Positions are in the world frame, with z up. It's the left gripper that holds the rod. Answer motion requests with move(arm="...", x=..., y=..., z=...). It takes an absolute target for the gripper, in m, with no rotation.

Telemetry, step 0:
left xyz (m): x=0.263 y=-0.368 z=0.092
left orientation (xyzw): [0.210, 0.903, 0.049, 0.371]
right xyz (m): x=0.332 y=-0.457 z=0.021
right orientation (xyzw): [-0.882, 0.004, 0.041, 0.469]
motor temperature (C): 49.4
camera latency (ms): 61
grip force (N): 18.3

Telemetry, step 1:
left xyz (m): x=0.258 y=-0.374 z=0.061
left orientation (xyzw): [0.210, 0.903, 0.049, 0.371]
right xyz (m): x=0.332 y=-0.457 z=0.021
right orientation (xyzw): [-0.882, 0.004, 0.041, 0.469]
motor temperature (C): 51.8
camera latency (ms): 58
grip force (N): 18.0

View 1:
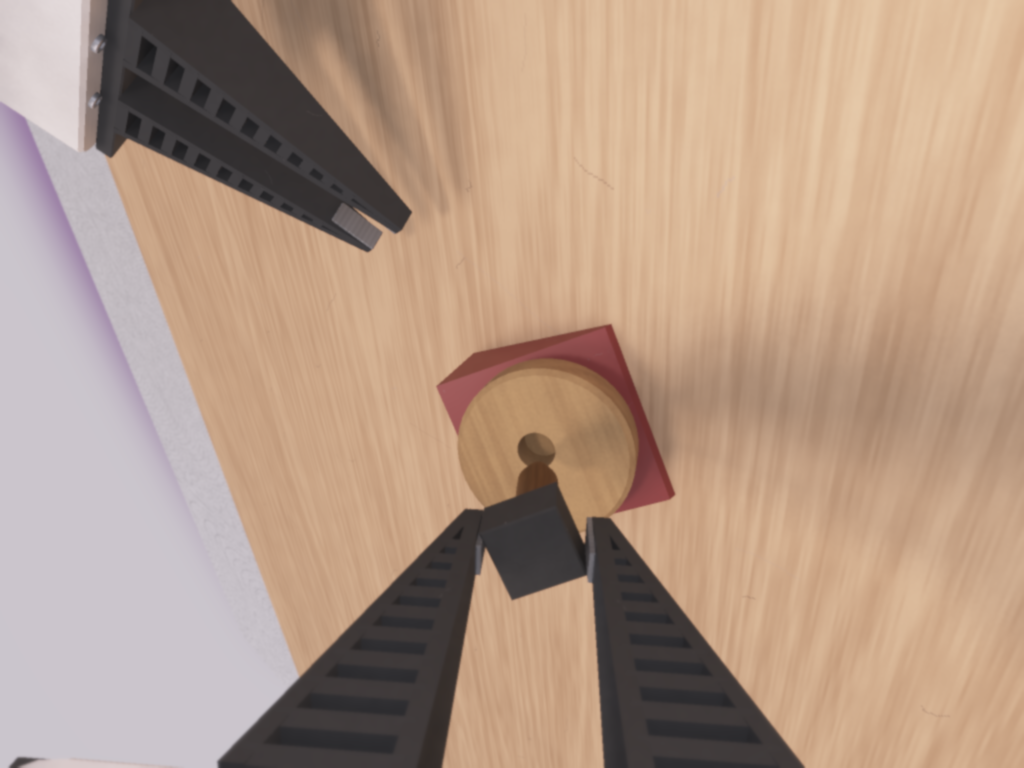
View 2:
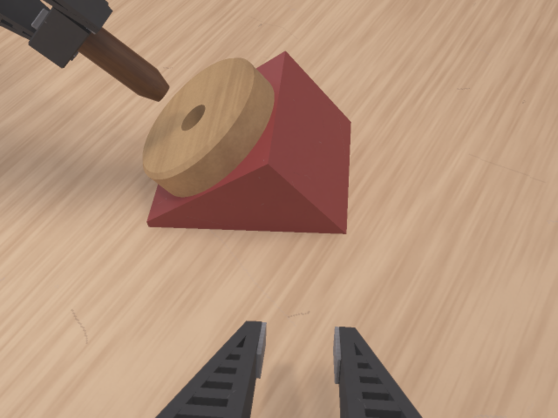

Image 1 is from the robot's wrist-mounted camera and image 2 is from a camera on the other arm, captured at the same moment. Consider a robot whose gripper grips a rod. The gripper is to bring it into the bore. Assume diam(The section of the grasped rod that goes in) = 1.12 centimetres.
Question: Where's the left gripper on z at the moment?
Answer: 0.061
